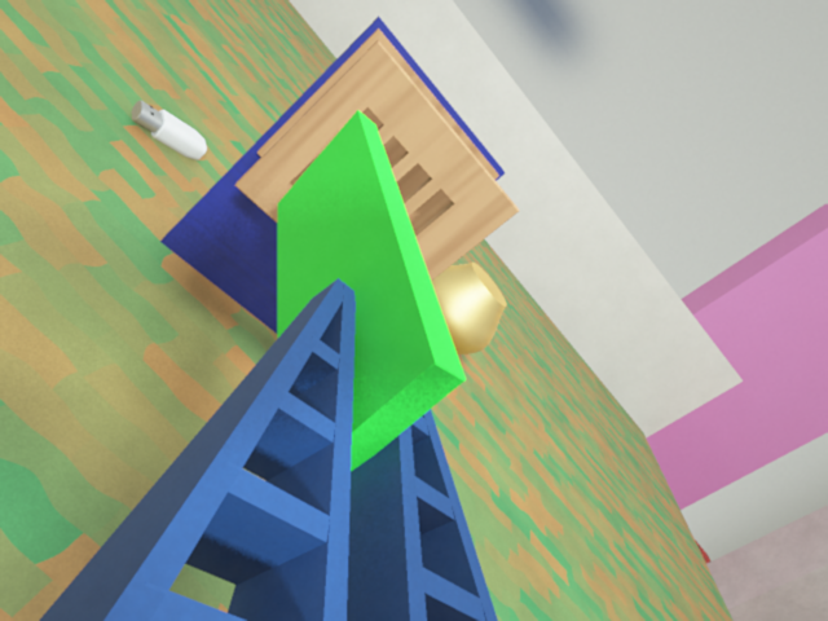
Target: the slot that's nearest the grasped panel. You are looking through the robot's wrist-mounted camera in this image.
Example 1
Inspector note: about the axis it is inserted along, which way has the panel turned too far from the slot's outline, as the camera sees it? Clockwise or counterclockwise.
counterclockwise

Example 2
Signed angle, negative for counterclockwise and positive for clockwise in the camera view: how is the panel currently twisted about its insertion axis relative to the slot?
-5°

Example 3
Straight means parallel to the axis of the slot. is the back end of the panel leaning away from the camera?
yes

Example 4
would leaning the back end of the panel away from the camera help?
no

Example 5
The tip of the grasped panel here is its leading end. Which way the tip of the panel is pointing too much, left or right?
It points too much to the left.

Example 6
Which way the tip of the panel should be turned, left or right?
It should be turned to the right.

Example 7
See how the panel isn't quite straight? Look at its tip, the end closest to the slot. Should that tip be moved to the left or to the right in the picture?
Right

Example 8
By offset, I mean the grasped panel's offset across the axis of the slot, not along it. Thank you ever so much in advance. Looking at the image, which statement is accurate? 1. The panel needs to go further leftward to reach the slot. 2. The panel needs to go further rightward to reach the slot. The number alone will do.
2

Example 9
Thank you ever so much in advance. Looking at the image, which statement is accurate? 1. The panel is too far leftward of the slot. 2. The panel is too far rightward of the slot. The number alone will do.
1

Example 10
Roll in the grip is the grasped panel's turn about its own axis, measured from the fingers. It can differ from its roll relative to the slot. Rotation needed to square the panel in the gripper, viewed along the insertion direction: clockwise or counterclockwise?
Clockwise

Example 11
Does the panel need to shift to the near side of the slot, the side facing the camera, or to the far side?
far

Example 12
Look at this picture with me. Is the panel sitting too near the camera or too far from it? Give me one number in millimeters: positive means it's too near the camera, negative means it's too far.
+2.9 mm

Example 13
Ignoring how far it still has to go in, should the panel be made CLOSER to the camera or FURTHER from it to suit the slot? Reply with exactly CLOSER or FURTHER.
FURTHER
